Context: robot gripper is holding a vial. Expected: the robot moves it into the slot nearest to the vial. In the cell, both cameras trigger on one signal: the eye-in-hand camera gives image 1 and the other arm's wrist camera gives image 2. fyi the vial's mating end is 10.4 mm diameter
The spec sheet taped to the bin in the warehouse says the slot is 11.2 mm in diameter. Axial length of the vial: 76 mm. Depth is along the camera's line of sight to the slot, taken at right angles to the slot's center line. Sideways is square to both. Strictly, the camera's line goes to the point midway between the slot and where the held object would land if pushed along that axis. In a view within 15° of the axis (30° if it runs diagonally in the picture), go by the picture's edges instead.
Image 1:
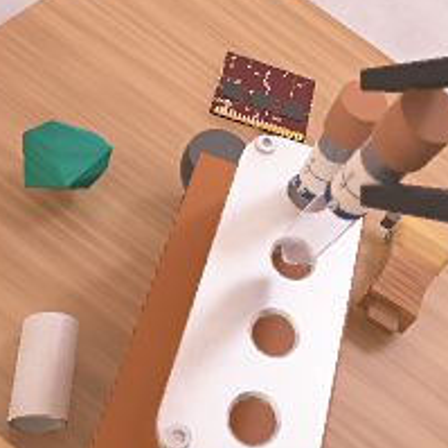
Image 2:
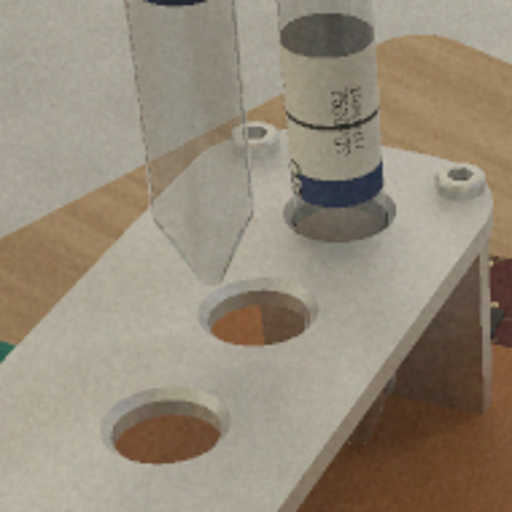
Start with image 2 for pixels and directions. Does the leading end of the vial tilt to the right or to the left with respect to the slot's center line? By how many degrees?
Left, 1°

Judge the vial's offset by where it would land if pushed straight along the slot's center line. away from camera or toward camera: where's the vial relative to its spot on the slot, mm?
toward camera, 2.9 mm

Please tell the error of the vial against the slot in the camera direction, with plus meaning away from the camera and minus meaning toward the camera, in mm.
-2.9 mm

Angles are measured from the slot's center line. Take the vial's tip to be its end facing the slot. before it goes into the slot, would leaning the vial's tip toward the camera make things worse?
no

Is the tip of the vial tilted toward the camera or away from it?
away

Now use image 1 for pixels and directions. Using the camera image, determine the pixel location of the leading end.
(287, 258)

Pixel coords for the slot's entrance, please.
(293, 258)

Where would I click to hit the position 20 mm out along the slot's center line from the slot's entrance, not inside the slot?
(317, 219)

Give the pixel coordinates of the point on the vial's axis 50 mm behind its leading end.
(370, 173)

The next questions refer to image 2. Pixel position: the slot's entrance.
(258, 311)

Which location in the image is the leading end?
(210, 277)

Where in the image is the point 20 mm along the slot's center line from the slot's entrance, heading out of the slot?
(241, 151)

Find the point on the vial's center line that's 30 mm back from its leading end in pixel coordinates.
(184, 41)

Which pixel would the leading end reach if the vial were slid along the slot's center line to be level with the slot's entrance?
(217, 330)

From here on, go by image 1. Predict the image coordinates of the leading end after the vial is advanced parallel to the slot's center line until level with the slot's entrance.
(280, 270)

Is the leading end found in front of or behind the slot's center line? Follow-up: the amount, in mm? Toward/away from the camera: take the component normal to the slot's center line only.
In front, 5.4 mm
